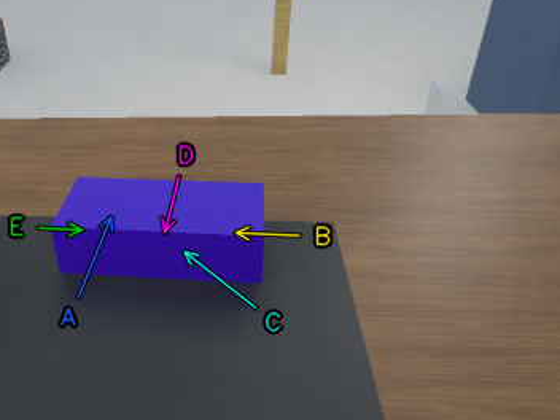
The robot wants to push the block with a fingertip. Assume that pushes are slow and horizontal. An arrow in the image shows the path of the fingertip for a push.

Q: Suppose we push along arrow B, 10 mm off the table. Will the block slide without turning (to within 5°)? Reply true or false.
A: true
